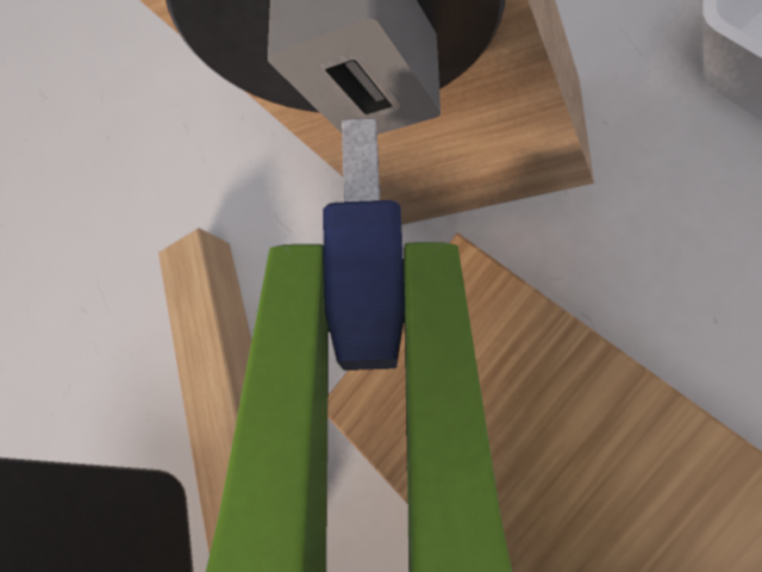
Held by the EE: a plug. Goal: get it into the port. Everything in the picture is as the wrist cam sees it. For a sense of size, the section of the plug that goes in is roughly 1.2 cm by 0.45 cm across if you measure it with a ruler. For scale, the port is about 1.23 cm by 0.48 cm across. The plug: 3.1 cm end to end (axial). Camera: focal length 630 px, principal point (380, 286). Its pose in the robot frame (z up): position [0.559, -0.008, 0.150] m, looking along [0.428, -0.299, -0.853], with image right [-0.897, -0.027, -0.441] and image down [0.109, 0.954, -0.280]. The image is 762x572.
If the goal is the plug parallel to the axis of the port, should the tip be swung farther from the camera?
Yes
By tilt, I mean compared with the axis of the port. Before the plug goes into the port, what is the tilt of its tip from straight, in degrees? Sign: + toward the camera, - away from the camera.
+6°
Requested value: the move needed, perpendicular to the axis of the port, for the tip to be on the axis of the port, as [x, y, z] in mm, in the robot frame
[0.0, 0.0, 0.1]
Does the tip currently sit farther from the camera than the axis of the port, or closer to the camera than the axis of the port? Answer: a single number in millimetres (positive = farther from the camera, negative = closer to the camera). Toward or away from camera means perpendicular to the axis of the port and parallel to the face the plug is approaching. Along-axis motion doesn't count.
0.1
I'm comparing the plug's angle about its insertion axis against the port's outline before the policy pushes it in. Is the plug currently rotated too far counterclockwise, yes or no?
No.
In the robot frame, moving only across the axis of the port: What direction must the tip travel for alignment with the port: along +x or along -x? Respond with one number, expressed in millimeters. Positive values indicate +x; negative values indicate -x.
0.0
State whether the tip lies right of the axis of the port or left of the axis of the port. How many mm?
Right, 0.1 mm
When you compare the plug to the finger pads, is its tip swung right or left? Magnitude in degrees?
Left, 2°
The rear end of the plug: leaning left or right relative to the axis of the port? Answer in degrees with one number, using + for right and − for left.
1
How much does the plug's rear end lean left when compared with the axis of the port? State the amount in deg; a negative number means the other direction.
-1
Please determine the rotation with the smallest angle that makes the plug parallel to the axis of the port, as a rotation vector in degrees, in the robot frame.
[6, 0, 2]
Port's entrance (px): (360, 88)
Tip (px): (361, 138)
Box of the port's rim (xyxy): [323, 58, 393, 115]
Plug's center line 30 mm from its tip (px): (368, 354)
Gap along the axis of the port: 8.1 mm
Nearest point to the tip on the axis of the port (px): (360, 138)
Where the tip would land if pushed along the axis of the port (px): (360, 89)
